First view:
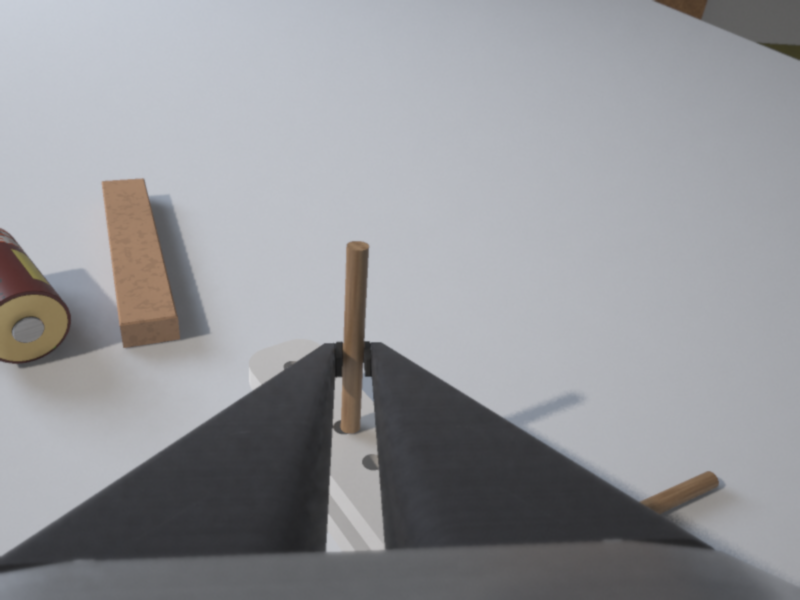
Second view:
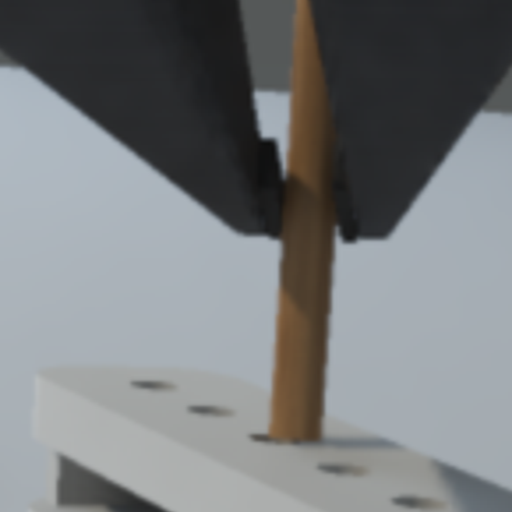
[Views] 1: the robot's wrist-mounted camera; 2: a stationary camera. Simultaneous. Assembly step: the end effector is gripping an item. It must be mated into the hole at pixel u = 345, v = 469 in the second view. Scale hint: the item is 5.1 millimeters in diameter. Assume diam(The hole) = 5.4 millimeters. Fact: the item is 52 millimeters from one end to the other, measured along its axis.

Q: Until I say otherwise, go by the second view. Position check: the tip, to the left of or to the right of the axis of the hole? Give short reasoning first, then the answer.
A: Tip at (295, 437), hole at (345, 469)
Gap along the axis ≈ 0.4 mm
Pushed straight in, it lands at (295, 441)
Its miss has a component of 52.5 px left
Scale that way ≈ 10.77 px/mm
Offset = 52.5 / 10.77 = 4.9 mm
Final answer: Left

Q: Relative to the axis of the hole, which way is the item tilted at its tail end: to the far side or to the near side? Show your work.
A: If it were straight, the item would be seen about 80° from end-on
It's seen about 85° from end-on
Its tail end leans 85 - 80 = 5° to the far side, so its tip points to the near side
Final answer: Far side

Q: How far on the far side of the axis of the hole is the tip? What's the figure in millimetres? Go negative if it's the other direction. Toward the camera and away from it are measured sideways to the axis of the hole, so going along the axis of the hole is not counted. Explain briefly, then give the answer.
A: The second view: tip at (295, 437), hole at (345, 469)
The first view: tip at (350, 427), hole at (372, 462)
Let g be the gap along the axis, d the offset away from the second view's camera, and s the offset to the right in the second view
s ≈ -4.9 mm
In the second view it looks 2.5 mm out along the axis: 0.98 g + 0.19 d = 2.5
In the first view it looks 8.2 mm out along the axis: 0.67 g + 0.73 d + 0.12 s = 8.2
Solving: g = 0.3 mm, d = 11.8 mm
Final answer: 11.8
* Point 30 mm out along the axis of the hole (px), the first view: (383, 369)
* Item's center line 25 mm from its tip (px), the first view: (353, 346)
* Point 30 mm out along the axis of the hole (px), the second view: (377, 132)
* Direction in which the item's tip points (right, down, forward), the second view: [-0.07, 0.98, 0.21]
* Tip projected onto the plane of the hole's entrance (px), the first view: (350, 428)

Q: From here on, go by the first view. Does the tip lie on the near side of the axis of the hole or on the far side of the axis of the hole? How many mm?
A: Far side, 10.9 mm

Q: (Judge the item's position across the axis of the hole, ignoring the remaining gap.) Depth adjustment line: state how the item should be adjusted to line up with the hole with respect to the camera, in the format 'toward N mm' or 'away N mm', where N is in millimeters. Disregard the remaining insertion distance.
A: toward 10.9 mm

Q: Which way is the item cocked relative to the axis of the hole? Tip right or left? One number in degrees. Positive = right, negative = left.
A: 2

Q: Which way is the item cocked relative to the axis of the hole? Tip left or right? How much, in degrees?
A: Right, 2°
